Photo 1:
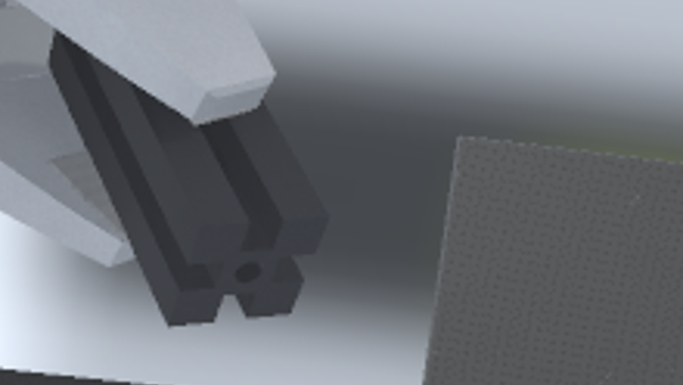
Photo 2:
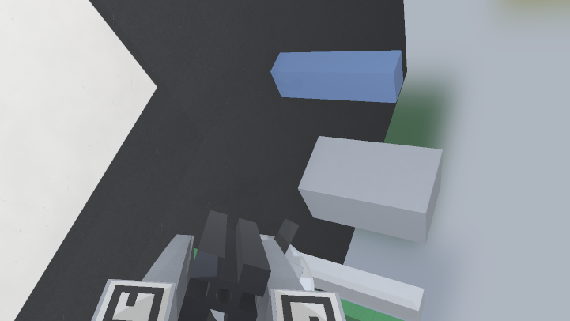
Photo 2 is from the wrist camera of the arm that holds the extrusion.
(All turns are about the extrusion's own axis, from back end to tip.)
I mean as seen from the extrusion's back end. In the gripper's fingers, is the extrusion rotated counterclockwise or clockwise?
Clockwise
